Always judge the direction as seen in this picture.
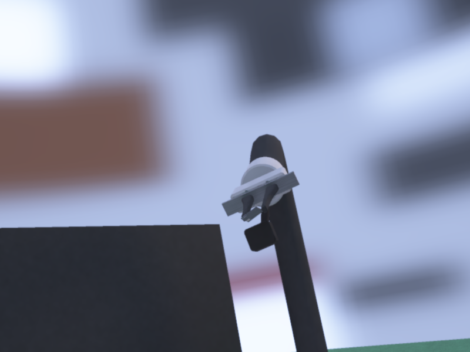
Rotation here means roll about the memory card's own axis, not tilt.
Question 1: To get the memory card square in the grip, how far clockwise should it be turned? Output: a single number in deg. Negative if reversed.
+13
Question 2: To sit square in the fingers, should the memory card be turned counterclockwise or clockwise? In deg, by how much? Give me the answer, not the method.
clockwise, 13 degrees
